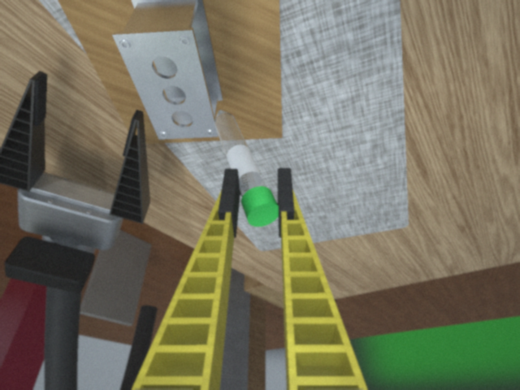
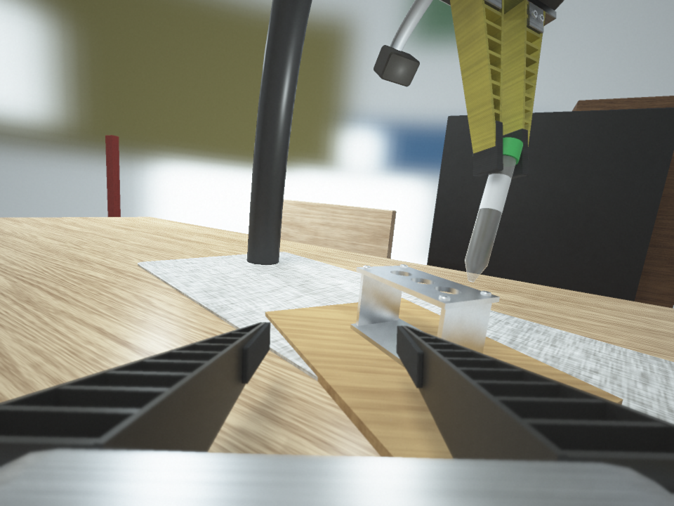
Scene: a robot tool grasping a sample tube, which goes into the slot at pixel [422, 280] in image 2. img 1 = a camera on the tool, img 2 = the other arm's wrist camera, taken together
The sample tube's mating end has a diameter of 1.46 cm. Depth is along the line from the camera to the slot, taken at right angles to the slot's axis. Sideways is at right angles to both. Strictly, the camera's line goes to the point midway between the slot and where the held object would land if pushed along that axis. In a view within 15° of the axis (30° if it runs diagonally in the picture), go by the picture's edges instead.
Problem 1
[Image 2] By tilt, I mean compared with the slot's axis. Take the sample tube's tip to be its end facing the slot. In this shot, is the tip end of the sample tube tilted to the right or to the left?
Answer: It's tilted to the left.
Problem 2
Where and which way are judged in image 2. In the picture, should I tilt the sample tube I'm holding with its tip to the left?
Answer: No
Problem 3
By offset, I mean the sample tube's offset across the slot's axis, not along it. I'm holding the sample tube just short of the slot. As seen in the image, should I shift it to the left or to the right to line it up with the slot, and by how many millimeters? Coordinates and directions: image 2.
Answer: To the left, 30 mm
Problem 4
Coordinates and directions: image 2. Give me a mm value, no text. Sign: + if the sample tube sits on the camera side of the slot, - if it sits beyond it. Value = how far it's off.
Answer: -14
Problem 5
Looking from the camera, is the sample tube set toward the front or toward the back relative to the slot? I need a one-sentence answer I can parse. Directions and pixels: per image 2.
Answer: It is set toward the back.
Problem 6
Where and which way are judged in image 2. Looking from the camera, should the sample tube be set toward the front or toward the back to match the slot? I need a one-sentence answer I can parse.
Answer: It should be set toward the front.
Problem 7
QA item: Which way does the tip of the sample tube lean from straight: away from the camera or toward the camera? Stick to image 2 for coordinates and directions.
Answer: The tip leans 18° toward the camera.
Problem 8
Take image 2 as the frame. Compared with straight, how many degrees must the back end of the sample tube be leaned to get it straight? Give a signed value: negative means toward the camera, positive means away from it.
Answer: -18°
